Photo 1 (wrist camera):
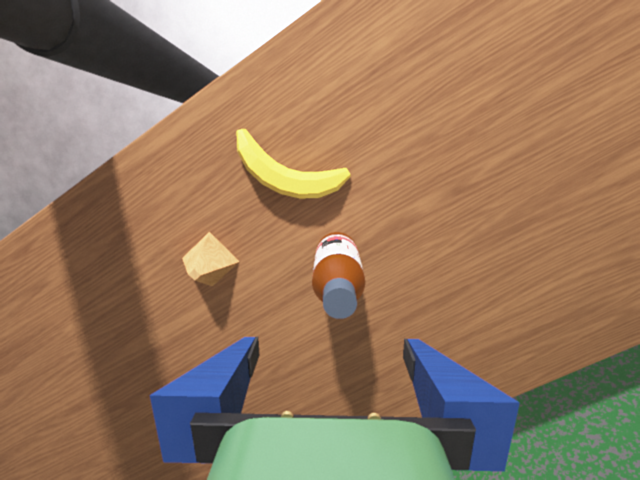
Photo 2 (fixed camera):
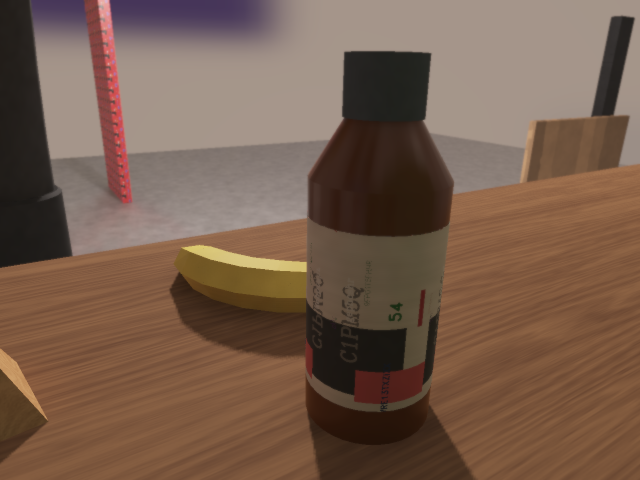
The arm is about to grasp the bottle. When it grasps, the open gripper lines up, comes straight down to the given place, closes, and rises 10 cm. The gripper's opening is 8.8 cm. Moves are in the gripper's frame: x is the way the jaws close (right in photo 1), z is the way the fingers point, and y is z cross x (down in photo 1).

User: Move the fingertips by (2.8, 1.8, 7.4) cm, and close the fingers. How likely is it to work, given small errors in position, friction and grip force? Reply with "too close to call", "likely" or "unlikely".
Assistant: unlikely

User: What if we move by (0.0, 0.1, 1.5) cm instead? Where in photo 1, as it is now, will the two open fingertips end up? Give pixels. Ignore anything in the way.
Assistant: (264, 333) and (397, 335)

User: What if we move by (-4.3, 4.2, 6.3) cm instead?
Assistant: (229, 341) and (331, 342)

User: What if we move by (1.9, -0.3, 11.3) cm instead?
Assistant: (304, 271) and (396, 271)

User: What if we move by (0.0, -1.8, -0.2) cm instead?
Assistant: (256, 322) and (405, 323)

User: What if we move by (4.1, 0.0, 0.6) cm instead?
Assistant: (325, 340) and (466, 342)

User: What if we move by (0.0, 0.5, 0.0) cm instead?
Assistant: (259, 352) and (402, 354)

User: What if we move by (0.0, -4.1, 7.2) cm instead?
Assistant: (276, 247) and (385, 247)

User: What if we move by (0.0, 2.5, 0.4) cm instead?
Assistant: (263, 375) and (399, 377)
